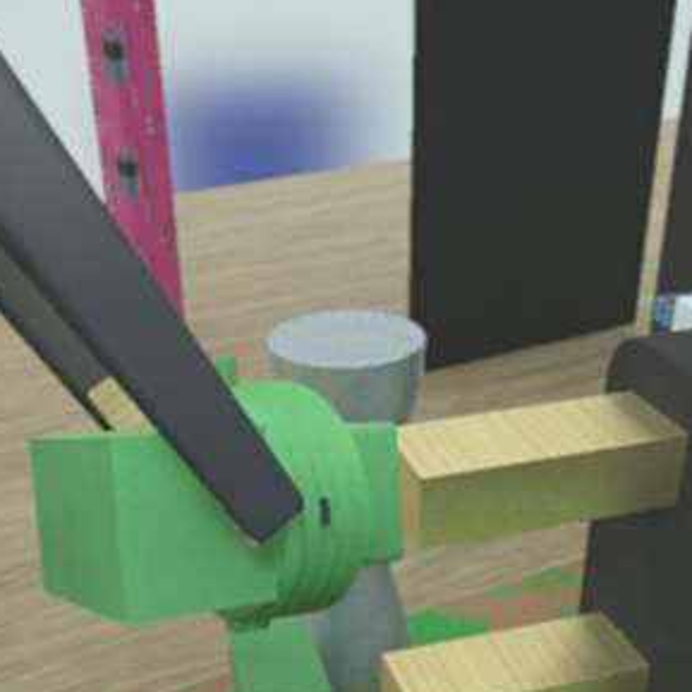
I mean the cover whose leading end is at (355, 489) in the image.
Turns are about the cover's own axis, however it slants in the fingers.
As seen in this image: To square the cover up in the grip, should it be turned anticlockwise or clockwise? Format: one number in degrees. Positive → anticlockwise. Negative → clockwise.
+8
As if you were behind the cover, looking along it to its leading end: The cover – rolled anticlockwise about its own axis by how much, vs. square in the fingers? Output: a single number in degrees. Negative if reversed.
-8
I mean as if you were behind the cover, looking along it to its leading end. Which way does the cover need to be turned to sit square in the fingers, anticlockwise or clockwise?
Anticlockwise
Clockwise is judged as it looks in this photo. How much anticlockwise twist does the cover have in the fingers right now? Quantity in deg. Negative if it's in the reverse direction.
-8
